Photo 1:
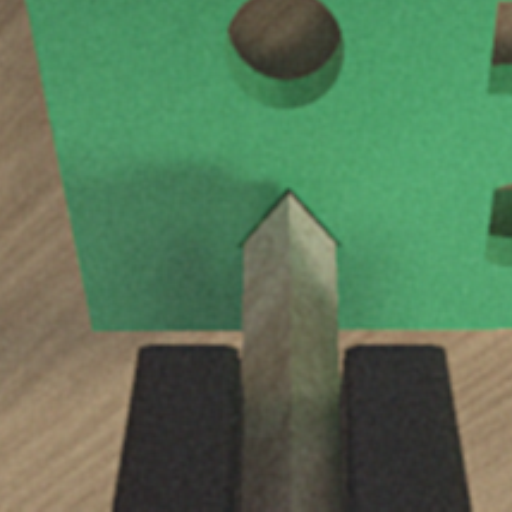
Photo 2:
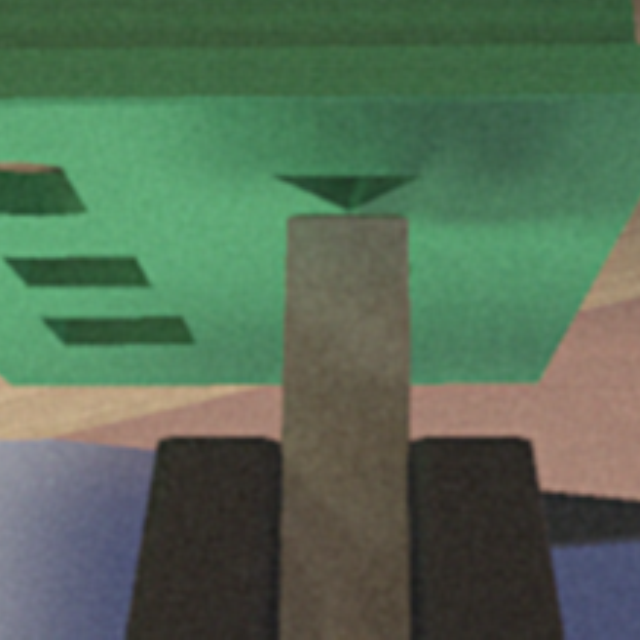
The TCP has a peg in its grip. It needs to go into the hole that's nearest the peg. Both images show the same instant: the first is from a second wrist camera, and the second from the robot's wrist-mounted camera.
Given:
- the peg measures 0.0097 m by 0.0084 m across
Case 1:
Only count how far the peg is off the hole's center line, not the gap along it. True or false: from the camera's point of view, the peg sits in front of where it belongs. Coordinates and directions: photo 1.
True

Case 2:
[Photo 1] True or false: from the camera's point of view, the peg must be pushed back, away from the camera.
True

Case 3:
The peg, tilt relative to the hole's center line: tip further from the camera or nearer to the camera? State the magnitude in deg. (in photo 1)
0 deg

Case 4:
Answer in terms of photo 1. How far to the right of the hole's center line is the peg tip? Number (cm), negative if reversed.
0.0
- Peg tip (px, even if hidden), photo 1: (289, 223)
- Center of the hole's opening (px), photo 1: (289, 227)
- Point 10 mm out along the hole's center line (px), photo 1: (288, 306)
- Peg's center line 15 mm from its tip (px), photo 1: (290, 348)
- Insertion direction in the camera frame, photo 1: [0.00, -0.64, 0.77]
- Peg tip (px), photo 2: (347, 221)
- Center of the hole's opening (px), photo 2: (348, 188)
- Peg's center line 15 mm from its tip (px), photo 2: (346, 412)
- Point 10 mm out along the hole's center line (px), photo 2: (348, 314)
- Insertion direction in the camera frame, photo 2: [0.00, -0.90, 0.44]
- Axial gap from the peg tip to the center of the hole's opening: 0.2 cm
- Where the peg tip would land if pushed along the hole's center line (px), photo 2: (347, 199)
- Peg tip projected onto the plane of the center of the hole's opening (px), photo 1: (289, 209)
